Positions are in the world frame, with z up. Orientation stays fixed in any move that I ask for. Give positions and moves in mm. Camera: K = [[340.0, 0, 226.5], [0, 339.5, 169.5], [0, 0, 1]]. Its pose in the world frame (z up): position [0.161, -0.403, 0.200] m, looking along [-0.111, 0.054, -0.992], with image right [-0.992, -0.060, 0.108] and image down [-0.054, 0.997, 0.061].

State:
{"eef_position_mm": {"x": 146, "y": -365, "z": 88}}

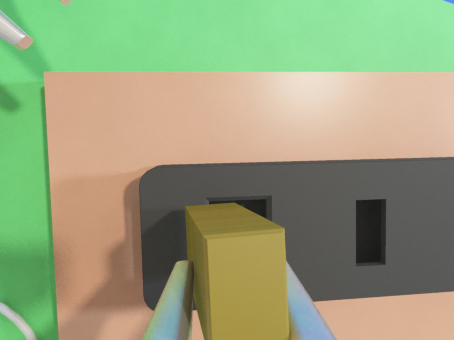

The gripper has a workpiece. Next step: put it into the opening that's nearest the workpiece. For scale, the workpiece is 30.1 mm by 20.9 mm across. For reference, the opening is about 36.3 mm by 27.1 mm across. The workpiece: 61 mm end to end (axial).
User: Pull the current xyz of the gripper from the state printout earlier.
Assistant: {"x": 146, "y": -365, "z": 88}

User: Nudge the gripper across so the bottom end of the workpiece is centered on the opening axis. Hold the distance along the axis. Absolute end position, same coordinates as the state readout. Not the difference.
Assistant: {"x": 132, "y": -362, "z": 88}
